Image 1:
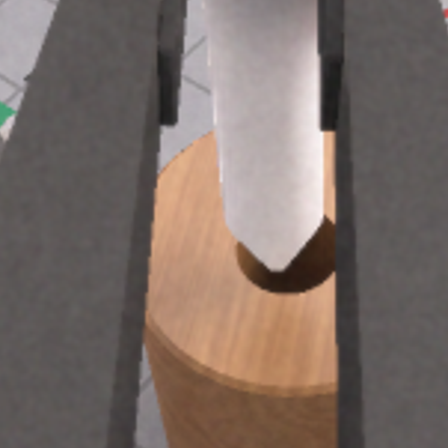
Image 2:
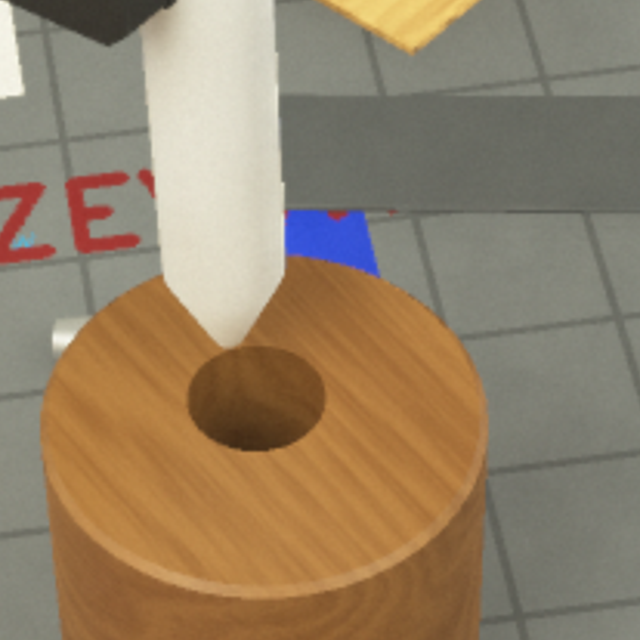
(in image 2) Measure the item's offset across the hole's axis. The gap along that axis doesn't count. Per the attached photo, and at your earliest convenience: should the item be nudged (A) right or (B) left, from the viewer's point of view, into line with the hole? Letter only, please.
A
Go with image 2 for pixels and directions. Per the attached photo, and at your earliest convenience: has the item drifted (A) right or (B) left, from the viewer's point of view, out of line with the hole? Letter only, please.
B
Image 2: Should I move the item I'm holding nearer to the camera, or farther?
I should move it nearer.
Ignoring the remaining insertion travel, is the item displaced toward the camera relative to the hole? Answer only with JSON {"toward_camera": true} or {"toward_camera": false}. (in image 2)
{"toward_camera": false}
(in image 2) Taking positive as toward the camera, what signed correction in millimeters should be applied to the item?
+4.6 mm
